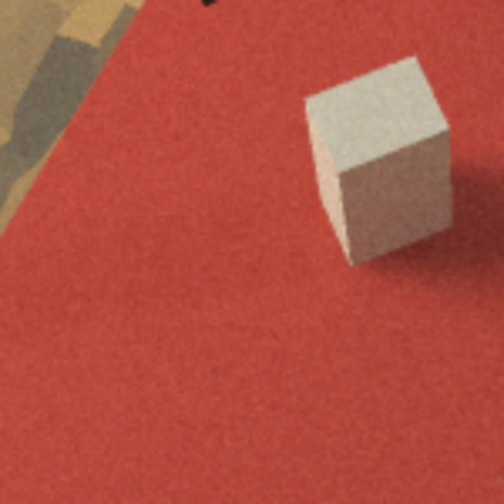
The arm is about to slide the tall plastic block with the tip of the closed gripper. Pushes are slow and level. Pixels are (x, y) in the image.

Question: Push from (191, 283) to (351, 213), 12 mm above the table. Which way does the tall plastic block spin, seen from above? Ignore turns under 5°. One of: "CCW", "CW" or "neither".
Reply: neither

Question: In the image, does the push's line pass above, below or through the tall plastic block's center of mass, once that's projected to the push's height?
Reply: Through it

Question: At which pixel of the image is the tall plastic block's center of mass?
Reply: (381, 165)

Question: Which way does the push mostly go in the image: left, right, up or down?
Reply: right
